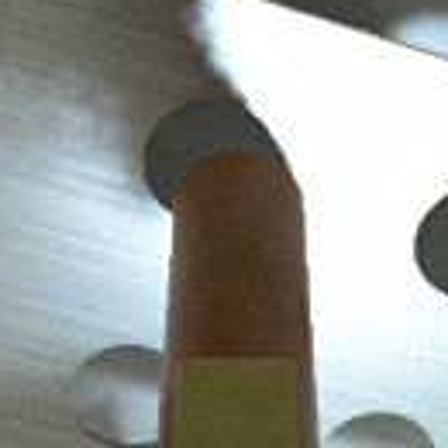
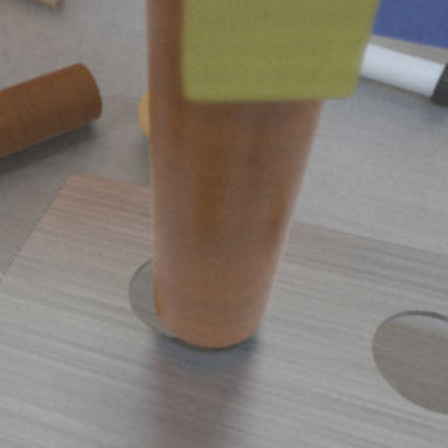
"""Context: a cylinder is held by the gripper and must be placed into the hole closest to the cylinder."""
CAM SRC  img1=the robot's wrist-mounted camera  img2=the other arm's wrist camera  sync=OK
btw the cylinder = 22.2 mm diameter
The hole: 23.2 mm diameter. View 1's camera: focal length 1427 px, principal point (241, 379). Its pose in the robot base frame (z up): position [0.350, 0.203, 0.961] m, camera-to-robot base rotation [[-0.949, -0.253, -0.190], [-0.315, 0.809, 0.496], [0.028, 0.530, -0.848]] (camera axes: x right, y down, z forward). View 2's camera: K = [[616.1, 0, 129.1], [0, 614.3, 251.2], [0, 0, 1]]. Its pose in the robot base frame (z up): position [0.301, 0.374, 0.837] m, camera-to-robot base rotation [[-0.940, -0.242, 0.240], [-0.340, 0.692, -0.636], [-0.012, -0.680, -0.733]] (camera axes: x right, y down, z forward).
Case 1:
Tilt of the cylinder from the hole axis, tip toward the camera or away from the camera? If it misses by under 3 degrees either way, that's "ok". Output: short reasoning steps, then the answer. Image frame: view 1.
Tip at (239, 208)
30 mm back along its center line: (238, 316)
If it were straight, that would be at (244, 293)
The difference has a component of 23.0 px away from the camera
At about 5.81 px/mm, that's 23.0 / 5.81 = 4.0 mm
Its back end leans asin(4.0 / 30) = 8° that way, so its tip points toward the camera
Answer: Toward
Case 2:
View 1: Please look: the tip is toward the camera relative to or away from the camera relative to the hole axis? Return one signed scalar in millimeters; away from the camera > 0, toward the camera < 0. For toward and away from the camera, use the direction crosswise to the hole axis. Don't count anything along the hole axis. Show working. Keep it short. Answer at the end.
View 1: tip at (239, 208), hole at (211, 164)
View 2: tip at (210, 295), hole at (184, 292)
Let g be the gap along the axis, d the offset away from view 1's camera, and s the offset to the right in view 1
s ≈ 4.5 mm
In view 1 it looks 7.4 mm out along the axis: 0.4 g + 0.92 d - 0.02 s = 7.4
In view 2 it looks -0.3 mm out along the axis: 0.63 g - 0.77 d + 0.1 s = -0.3
Solving: g = 5.7 mm, d = 5.7 mm
Answer: 5.7
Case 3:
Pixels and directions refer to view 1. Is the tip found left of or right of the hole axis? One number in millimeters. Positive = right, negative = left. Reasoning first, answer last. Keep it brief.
Tip at (239, 208), hole at (211, 164)
Gap along the axis ≈ 5.7 mm
Pushed straight in, it lands at (238, 193)
Its miss has a component of 26.3 px right
Scale that way ≈ 5.88 px/mm
Offset = 26.3 / 5.88 = 4.5 mm
Answer: 4.5
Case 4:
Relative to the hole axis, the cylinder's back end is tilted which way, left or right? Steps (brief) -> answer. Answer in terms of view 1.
Tip at (239, 208)
30 mm back along its center line: (238, 316)
If it were straight, that would be at (244, 293)
The difference has a component of 6.9 px left
At about 6.64 px/mm, that's 6.9 / 6.64 = 1.0 mm
Its back end leans asin(1.0 / 30) = 2° that way, so its tip points right
Answer: Left
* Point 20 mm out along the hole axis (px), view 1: (212, 215)
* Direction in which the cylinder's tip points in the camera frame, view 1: [0.00, -0.64, 0.77]
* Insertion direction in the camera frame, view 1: [-0.03, -0.53, 0.85]
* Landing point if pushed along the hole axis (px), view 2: (208, 313)
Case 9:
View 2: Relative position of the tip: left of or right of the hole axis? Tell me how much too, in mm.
Right, 5.3 mm
